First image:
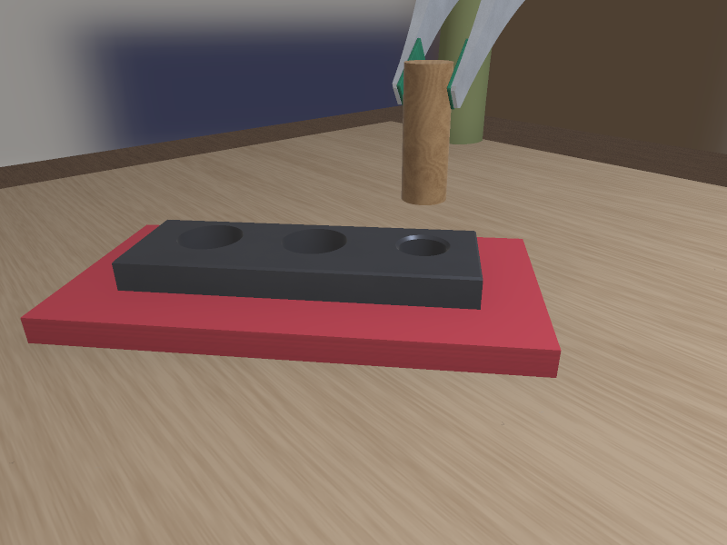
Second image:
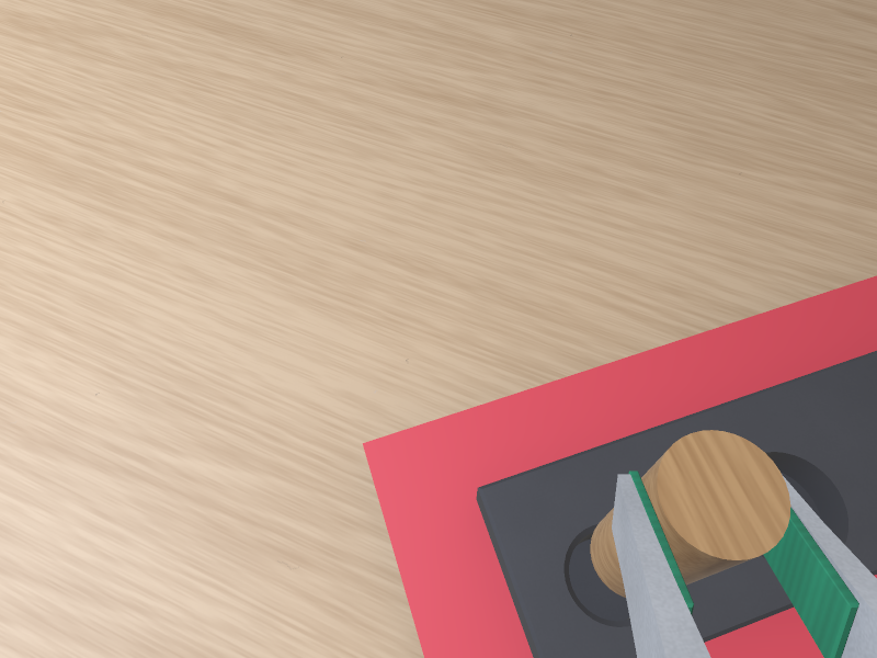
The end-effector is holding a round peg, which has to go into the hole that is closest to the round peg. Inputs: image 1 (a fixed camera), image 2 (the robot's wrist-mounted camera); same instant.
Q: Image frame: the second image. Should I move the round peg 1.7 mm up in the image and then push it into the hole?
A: No. That move goes the wrong way. Shift the round peg 1.7 mm down in the image. Then guide it straight in.
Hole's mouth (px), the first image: (422, 245)
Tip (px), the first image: (423, 198)
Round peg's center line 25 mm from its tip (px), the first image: (425, 156)
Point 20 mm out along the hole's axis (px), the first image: (423, 214)
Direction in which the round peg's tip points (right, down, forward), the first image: [0.01, 0.90, 0.43]
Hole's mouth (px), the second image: (613, 573)
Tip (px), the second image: (634, 553)
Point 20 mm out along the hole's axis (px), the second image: (626, 564)
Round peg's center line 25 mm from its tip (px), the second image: (655, 538)
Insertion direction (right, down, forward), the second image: [0.02, 0.47, 0.88]
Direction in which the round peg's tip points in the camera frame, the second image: [0.02, 0.47, 0.88]
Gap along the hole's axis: 30.9 mm
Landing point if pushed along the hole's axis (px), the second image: (612, 568)
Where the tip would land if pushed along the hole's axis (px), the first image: (421, 246)
